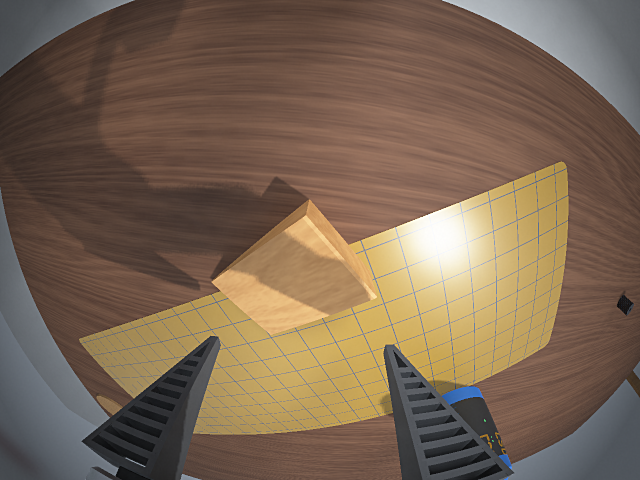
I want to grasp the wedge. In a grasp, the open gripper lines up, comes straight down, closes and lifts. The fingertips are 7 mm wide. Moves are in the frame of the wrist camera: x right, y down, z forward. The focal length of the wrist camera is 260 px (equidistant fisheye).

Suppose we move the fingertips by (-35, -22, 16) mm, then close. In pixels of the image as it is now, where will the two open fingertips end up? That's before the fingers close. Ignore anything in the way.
(178, 295) and (321, 306)

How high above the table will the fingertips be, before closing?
13 mm

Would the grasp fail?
Yes.

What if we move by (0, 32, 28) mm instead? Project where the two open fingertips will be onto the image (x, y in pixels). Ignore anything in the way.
(238, 367) and (371, 373)

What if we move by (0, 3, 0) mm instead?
(220, 345) and (383, 353)
